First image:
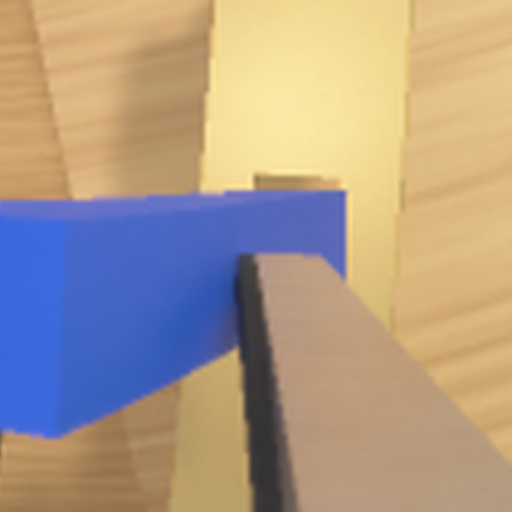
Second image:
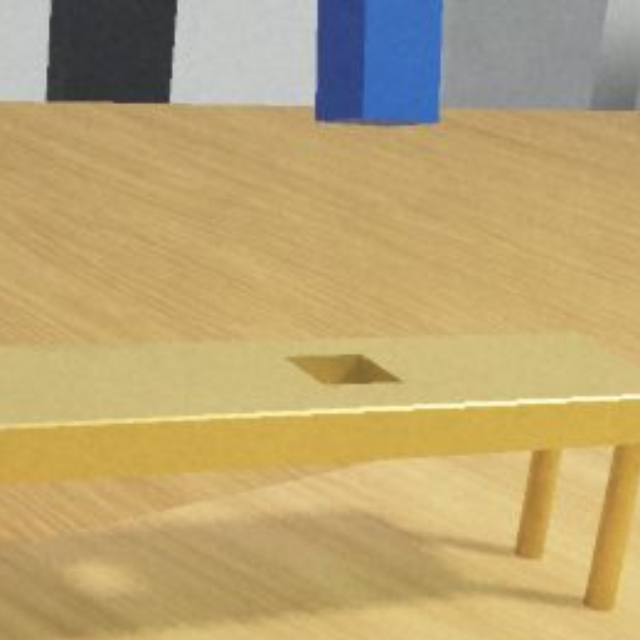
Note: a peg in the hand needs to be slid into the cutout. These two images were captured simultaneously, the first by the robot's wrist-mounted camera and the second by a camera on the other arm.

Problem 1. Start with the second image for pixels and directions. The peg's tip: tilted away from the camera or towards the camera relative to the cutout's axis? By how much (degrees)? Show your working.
If it were straight, the peg would be seen about 82° from end-on
It's seen about 94° from end-on
Its tail end leans 94 - 82 = 12° away from the camera, so its tip points towards the camera
=> towards, 12°

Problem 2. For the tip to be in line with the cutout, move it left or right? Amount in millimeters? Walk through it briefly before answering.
Tip at (376, 122), cutout at (343, 369)
Gap along the axis ≈ 35.4 mm
Pushed straight in, it lands at (344, 369)
Its miss has a component of 1.6 px right
Scale that way ≈ 6.87 px/mm
Offset = 1.6 / 6.87 = 0.2 mm
=> left, 0.2 mm

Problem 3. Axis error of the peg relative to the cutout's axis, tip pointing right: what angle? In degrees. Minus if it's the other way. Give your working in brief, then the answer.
Tip at (376, 122)
10 mm back along its center line: (378, 46)
If it were straight, that would be at (386, 46)
The difference has a component of 7.7 px left
At about 7.4 px/mm, that's 7.7 / 7.4 = 1.0 mm
Its tail end leans asin(1.0 / 10) = 6° that way, so its tip points right
=> +6

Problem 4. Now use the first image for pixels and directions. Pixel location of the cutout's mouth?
(293, 216)

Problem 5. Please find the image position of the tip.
(297, 238)

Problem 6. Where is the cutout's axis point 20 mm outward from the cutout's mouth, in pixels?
(294, 227)

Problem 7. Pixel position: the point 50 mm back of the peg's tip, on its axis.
(156, 275)

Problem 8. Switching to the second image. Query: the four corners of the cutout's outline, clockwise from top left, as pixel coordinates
(283, 356), (361, 354), (404, 382), (324, 385)

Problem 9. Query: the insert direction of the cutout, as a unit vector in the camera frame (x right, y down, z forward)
[-0.13, 0.91, 0.41]

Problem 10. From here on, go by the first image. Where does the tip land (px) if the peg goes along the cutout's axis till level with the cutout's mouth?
(295, 216)
